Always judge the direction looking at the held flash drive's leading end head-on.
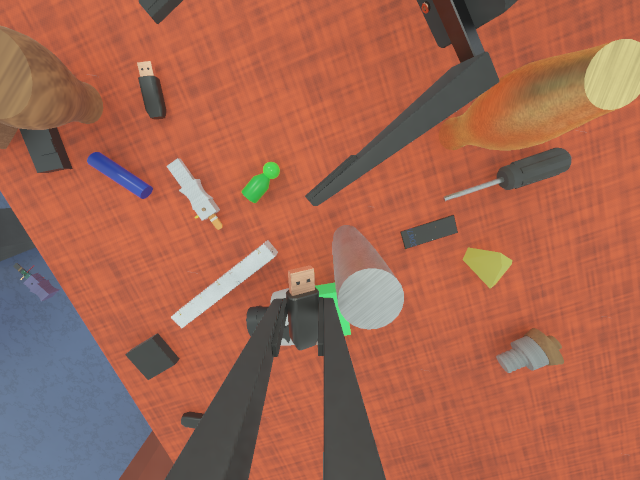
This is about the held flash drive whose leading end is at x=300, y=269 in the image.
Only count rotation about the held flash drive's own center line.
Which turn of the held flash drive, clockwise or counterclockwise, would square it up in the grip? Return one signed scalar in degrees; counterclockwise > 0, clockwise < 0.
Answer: -26
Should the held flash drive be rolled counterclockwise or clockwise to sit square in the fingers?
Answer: Clockwise
